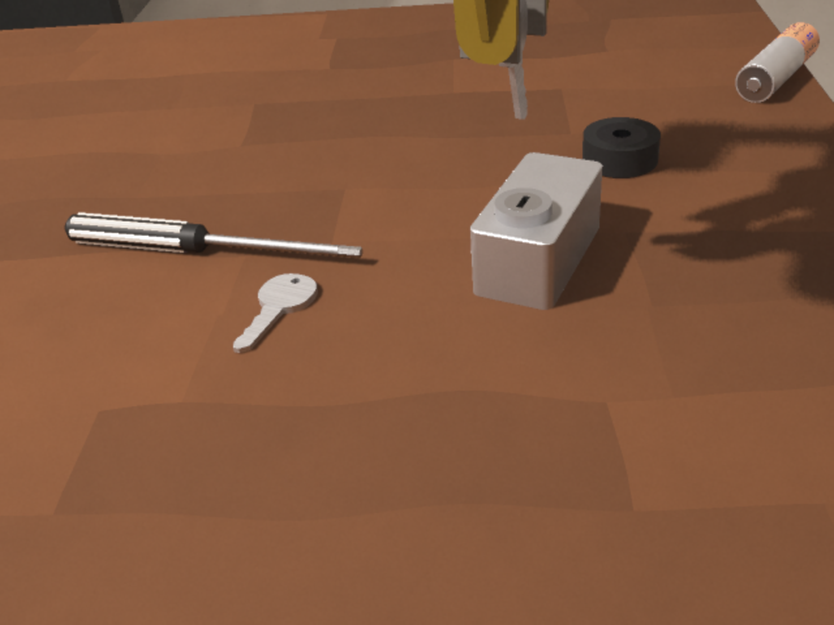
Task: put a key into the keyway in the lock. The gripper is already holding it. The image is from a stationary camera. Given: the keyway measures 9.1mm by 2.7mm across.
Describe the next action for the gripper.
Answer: Tilt the key's top 5 degrees right and 18 degrees away from the camera, pivoting on its leading end. Shift the key 3 mm toward the camera. Then push it straight in.
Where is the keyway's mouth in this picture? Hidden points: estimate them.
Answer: (523, 201)
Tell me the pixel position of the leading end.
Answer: (522, 116)
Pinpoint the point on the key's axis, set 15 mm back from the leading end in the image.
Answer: (518, 85)
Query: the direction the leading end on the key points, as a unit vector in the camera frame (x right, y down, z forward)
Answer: [0.19, 0.57, 0.80]
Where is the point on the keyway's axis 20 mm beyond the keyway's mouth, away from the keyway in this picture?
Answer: (522, 155)
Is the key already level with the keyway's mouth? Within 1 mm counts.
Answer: No
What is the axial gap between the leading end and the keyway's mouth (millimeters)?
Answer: 34
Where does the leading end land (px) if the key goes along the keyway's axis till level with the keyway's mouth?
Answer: (523, 197)
